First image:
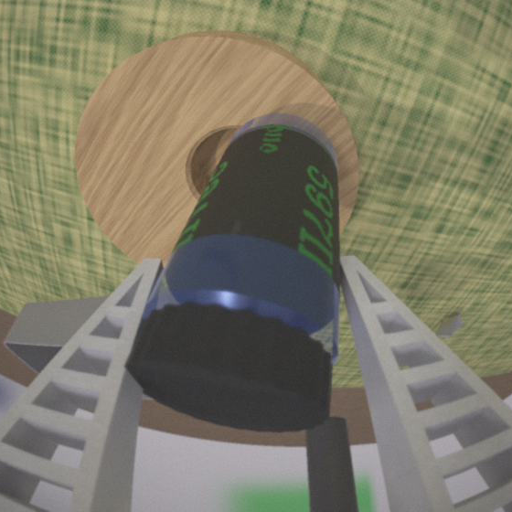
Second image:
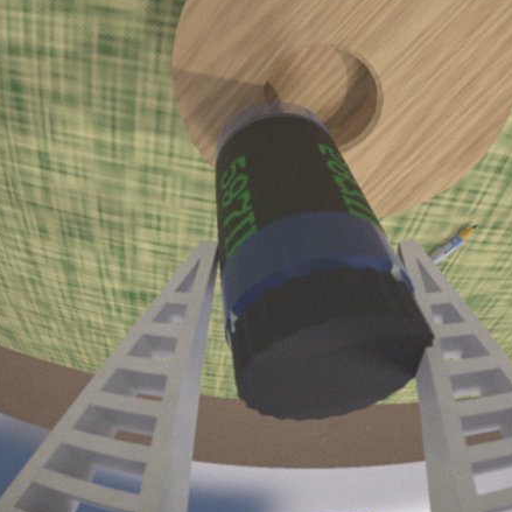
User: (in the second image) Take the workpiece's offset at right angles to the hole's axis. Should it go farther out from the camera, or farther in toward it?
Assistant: Farther in toward the camera, 13.0 mm.
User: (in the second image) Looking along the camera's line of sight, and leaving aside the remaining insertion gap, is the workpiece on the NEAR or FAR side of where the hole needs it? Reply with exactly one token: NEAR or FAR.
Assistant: FAR
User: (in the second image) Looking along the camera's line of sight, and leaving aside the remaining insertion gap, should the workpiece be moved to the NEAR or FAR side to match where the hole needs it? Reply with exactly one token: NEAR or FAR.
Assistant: NEAR
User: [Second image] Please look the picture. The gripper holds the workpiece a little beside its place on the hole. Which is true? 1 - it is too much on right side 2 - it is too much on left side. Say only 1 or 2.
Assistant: 2
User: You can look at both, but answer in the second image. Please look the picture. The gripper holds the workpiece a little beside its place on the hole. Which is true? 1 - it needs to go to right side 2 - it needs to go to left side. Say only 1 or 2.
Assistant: 1
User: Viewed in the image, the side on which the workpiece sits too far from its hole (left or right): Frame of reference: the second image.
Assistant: Left
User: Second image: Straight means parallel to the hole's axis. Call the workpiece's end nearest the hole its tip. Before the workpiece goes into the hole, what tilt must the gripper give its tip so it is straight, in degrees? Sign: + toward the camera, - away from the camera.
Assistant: +3°
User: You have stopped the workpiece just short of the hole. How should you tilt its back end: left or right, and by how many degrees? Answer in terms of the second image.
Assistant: Left, 9°
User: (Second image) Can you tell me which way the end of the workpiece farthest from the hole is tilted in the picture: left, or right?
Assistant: Right
